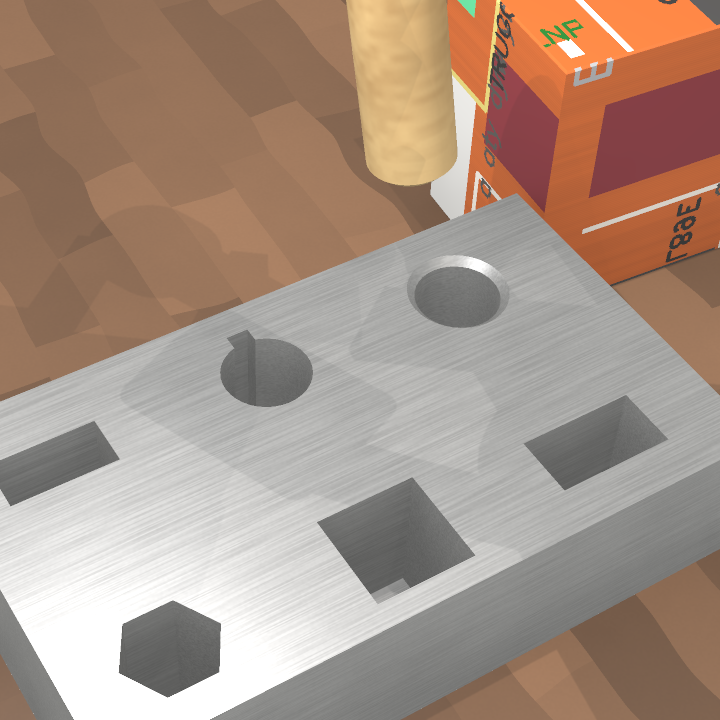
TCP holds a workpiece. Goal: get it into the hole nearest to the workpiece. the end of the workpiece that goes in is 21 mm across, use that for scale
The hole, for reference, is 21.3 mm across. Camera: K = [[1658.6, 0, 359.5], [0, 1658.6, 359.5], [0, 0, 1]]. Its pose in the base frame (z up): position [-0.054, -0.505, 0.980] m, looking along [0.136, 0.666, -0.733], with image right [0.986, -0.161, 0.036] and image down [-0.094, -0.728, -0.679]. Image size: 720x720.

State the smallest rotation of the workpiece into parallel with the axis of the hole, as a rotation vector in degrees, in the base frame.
[3, 7, 0]
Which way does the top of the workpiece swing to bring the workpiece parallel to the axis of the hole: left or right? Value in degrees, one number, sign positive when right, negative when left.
8
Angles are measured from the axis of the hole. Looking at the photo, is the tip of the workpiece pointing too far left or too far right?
It's pointing too far right.
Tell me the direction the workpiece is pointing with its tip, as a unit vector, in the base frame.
[0.13, -0.05, -0.99]
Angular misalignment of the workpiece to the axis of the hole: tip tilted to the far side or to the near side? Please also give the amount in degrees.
Near side, 1°
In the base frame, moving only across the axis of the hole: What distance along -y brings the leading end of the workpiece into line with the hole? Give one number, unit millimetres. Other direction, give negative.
4
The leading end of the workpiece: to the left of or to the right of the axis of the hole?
Left
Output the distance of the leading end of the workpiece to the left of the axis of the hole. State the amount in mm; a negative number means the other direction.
14
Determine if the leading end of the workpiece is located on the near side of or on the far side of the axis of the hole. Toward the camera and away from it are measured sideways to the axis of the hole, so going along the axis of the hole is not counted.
Far side
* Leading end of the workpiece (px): (412,162)
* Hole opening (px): (458,290)
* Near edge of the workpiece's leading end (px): (409,186)
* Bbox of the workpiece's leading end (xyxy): [375, 139, 449, 186]
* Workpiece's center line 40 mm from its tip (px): (397,14)
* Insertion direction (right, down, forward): [-0.04, 0.68, 0.73]
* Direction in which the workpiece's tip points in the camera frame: [0.10, 0.70, 0.71]
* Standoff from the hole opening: 39 mm
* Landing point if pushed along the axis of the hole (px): (402,283)
